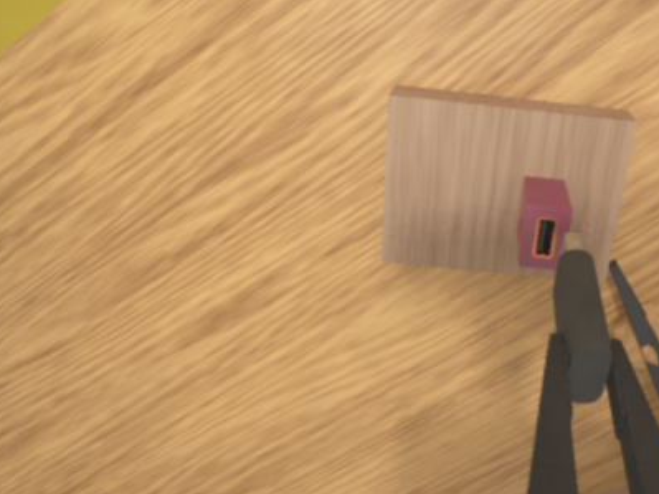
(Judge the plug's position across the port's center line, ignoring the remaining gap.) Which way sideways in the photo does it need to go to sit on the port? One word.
left
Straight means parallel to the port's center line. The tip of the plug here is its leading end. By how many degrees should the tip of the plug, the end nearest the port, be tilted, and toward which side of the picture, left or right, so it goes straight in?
2° to the left
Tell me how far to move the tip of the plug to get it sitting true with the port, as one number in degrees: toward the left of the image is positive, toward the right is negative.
2°
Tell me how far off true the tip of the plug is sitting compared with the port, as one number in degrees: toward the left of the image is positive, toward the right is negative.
-2°
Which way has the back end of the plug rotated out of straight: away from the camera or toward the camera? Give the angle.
Away from the camera, 6°
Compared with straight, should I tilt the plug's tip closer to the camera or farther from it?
Farther from the camera.
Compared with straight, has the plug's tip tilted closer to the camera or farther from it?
Closer to the camera.
